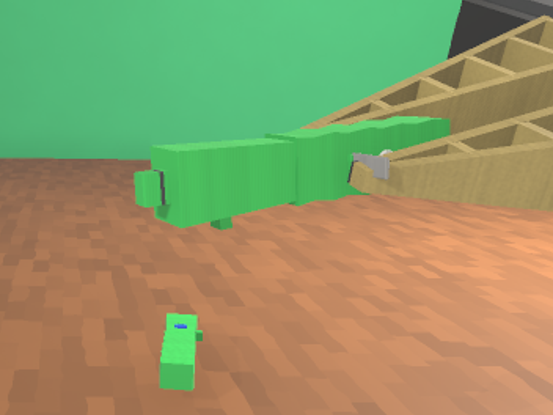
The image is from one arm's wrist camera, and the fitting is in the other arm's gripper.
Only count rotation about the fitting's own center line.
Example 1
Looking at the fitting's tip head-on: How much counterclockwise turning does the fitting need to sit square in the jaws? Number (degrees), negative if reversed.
-18
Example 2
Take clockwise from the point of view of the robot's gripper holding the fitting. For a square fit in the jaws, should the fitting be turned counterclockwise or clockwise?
Counterclockwise
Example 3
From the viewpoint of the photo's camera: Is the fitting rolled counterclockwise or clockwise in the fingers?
Counterclockwise
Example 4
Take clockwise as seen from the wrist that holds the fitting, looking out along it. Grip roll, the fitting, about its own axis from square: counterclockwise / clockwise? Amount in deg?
18° clockwise
